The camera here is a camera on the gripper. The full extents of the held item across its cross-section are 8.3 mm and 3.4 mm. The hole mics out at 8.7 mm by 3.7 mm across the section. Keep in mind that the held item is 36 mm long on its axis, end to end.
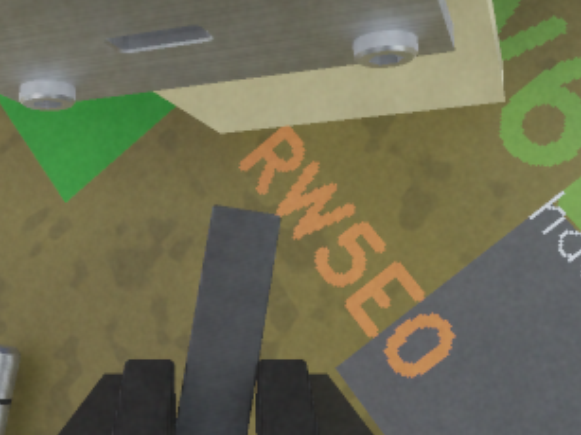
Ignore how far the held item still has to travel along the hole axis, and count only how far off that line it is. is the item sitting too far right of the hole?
yes

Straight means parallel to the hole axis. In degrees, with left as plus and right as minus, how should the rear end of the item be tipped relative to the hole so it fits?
-11°

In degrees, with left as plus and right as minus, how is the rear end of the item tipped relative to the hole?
+11°

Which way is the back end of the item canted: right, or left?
It's canted left.

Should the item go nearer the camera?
Yes
